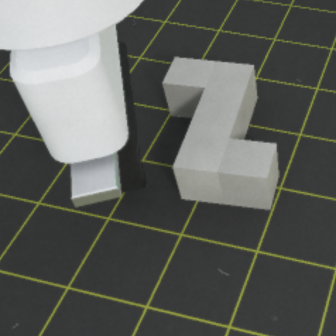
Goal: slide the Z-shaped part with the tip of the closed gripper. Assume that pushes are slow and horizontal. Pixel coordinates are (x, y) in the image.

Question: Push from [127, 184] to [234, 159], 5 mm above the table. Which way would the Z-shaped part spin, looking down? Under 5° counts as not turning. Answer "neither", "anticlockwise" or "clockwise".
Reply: anticlockwise
